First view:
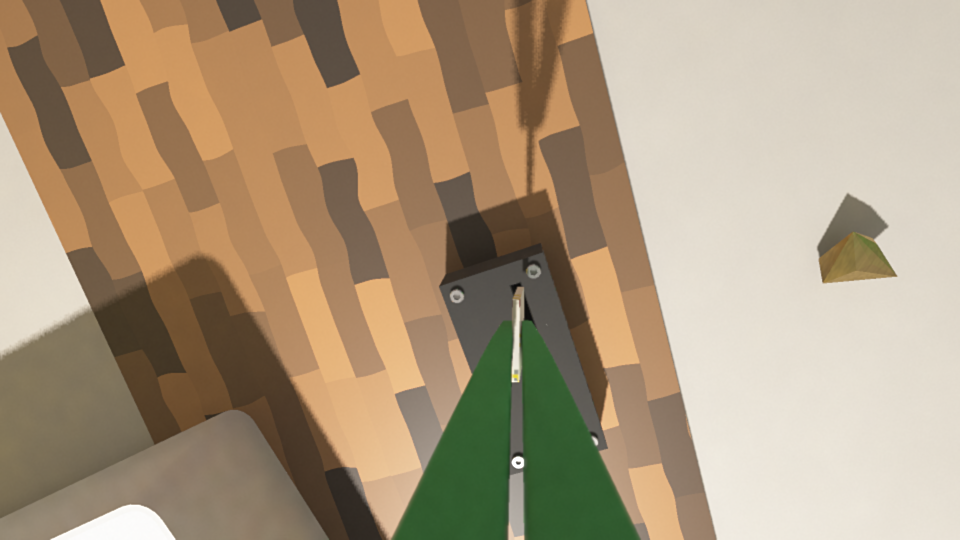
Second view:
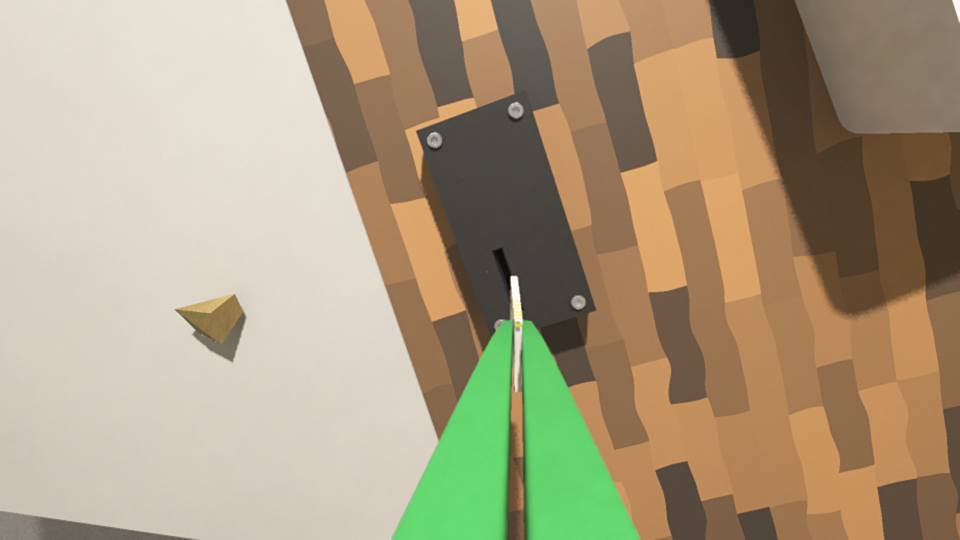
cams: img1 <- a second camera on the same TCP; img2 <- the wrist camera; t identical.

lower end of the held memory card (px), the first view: (520, 321)
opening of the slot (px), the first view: (526, 315)
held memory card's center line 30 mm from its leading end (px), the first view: (516, 339)
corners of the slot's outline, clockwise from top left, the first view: (510, 285), (520, 282), (541, 343), (532, 346)
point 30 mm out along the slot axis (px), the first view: (527, 343)
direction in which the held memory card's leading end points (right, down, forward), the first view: [0.12, -0.08, 0.99]
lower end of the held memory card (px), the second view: (513, 308)
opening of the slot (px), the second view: (508, 281)
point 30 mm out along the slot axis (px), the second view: (506, 304)
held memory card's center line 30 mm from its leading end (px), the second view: (517, 353)
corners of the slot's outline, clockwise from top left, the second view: (492, 251), (501, 248), (523, 311), (514, 314)
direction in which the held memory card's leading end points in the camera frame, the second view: [0.02, -0.37, 0.93]
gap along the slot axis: 20.6 mm
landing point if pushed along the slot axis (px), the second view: (514, 292)
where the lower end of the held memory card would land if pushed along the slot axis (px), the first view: (520, 304)
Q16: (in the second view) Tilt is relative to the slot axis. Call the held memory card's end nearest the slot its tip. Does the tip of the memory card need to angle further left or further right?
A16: Further right
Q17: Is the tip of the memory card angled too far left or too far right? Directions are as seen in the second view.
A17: Too far left
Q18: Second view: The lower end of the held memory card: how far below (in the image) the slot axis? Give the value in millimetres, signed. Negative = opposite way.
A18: 4.2
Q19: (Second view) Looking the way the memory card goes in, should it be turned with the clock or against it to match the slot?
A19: Against it
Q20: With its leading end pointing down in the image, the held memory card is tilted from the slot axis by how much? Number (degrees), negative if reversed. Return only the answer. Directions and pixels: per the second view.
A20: -9
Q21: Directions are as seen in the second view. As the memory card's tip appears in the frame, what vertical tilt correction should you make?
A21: Tip tilted down
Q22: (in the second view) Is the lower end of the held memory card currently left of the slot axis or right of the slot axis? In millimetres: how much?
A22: right, 2.3 mm
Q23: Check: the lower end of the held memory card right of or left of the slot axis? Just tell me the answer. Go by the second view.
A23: right
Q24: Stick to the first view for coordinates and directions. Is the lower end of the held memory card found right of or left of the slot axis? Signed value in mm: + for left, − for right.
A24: 2.1
